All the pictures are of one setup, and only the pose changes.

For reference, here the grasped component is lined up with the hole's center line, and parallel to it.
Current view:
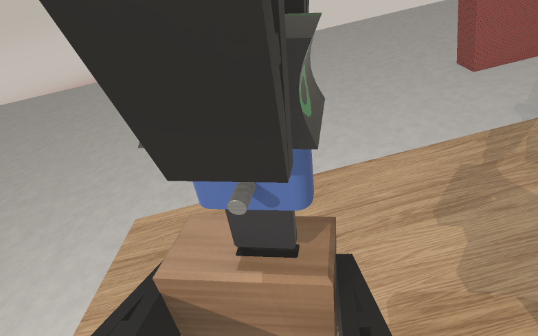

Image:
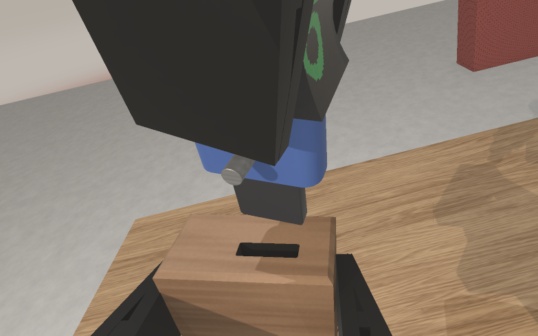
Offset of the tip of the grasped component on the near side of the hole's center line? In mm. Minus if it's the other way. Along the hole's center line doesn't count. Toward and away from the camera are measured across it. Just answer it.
1.0
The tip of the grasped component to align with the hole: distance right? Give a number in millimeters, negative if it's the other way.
-2.7
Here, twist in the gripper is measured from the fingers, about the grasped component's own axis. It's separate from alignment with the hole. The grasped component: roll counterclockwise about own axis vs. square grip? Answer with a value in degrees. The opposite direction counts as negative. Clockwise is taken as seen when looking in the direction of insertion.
0
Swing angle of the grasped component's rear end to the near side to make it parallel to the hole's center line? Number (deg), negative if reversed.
-6
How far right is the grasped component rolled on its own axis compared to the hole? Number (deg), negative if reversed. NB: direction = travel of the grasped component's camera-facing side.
-11
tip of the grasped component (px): [274, 213]
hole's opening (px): [267, 249]
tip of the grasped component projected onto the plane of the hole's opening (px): [280, 250]
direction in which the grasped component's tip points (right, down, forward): [0.03, 0.81, 0.58]
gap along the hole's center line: 11.7 mm

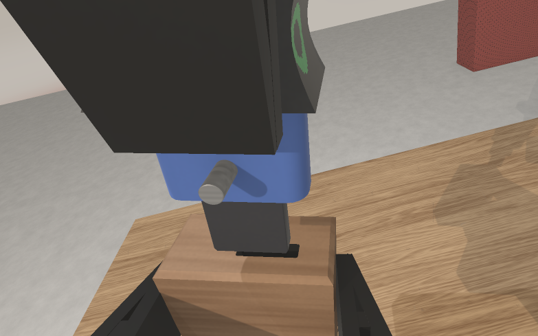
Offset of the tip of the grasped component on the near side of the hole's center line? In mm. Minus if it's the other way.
7.8
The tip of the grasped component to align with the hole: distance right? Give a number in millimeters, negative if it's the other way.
2.7
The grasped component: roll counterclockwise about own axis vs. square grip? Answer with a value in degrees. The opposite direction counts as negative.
0
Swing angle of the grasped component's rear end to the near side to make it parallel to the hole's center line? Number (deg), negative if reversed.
2
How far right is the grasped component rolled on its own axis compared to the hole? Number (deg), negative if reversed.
0
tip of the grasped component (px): [253, 245]
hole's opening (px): [267, 249]
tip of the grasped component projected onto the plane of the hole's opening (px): [261, 283]
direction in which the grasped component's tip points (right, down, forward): [0.03, 0.89, 0.46]
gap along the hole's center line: 11.7 mm
